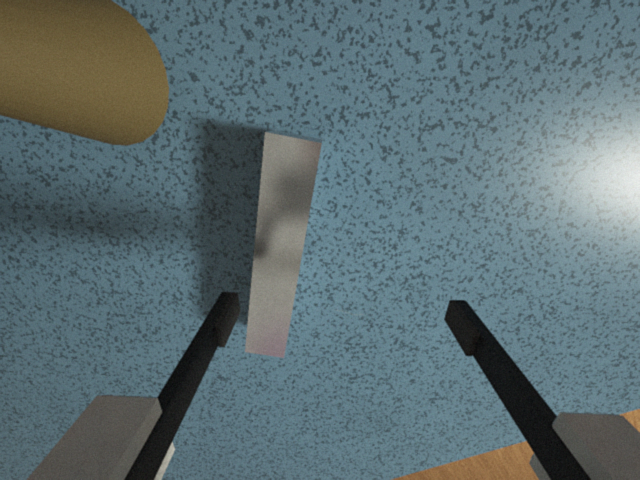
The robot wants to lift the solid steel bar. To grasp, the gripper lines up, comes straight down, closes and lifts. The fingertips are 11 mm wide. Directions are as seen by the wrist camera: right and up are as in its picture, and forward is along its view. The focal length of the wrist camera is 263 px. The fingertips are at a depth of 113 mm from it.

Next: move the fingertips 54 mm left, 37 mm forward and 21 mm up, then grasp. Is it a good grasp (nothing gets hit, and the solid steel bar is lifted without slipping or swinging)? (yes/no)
yes

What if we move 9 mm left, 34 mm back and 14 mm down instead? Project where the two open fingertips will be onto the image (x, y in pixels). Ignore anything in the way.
(173, 376) and (470, 387)

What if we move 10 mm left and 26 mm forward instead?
(236, 290) and (404, 296)

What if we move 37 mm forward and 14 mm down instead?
(259, 311) and (415, 317)

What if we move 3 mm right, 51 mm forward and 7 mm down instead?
(269, 293) and (412, 298)

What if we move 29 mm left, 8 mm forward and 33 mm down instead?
(183, 369) and (375, 376)

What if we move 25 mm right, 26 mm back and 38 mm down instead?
(292, 432) and (559, 442)

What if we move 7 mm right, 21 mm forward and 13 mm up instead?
(264, 267) and (439, 273)

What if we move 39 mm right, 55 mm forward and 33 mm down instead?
(327, 333) and (466, 338)
